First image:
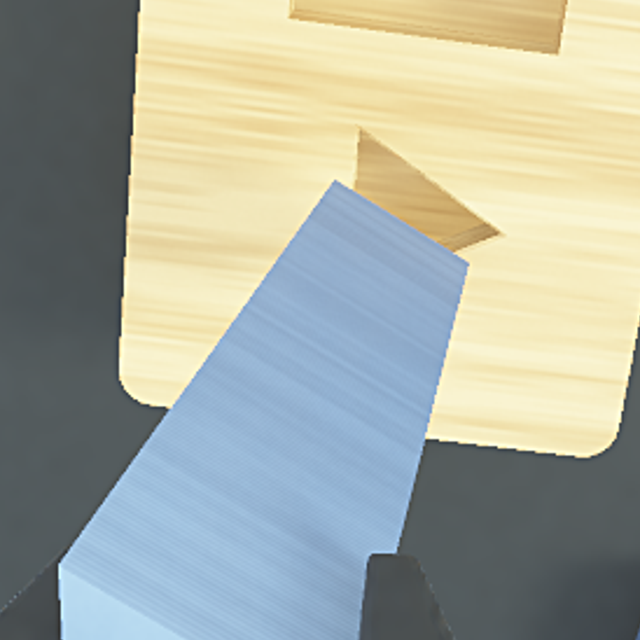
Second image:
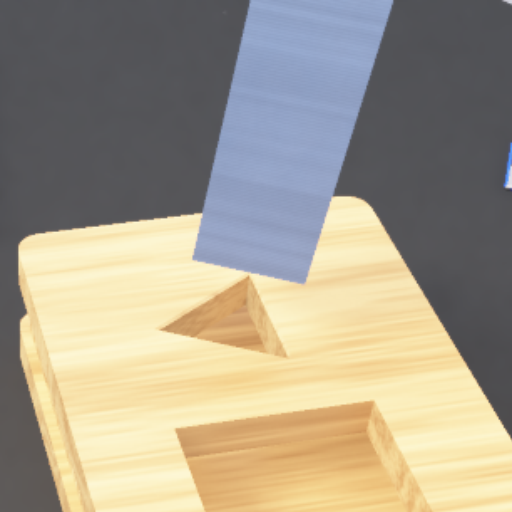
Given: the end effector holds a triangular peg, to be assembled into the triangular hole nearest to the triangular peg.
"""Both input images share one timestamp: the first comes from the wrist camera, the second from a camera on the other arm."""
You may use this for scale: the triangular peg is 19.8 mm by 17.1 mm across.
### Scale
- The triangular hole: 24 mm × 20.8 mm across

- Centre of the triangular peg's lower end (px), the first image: [379, 257]
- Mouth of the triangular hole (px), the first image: [400, 222]
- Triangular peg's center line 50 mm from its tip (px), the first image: [302, 418]
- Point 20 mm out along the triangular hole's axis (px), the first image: [393, 274]
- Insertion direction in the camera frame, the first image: [-0.01, -0.34, 0.94]
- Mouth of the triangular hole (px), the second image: [232, 318]
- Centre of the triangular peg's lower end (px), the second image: [252, 252]
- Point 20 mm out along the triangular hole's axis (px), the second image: [244, 228]
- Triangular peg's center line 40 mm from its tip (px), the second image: [307, 44]
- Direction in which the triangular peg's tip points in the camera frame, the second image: [-0.08, 0.65, 0.75]
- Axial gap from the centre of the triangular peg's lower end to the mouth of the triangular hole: 14.5 mm
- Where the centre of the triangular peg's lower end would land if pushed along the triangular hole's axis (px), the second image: [243, 316]
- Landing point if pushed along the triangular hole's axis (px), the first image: [384, 221]

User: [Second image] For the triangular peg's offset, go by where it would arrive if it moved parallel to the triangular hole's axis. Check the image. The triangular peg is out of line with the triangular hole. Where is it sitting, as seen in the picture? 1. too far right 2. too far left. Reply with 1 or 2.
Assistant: 1

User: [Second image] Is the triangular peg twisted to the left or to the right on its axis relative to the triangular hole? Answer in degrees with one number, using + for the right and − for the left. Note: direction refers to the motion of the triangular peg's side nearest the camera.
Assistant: 6

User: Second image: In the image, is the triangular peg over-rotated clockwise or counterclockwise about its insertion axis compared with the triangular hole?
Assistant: counterclockwise

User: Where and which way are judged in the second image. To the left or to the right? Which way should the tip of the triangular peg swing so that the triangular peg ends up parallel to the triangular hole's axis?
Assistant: Right

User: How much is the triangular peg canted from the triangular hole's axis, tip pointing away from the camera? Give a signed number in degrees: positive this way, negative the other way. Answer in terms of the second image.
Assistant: 0

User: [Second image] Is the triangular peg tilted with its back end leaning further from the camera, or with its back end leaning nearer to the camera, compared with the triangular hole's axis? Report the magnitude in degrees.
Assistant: 0°

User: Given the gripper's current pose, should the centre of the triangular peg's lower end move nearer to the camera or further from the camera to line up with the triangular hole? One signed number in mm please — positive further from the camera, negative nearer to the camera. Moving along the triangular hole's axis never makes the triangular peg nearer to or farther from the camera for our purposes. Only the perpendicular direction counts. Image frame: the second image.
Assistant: -0.9

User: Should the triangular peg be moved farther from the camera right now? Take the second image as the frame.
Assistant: No

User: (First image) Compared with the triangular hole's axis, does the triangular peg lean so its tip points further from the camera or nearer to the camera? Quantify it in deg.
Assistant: Further, 2°

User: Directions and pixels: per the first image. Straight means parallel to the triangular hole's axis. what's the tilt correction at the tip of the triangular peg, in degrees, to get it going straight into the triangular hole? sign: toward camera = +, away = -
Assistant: +2°

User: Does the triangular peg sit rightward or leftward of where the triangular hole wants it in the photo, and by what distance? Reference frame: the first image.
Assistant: Leftward, 2.1 mm

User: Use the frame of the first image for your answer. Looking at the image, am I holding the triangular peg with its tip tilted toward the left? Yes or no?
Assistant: No
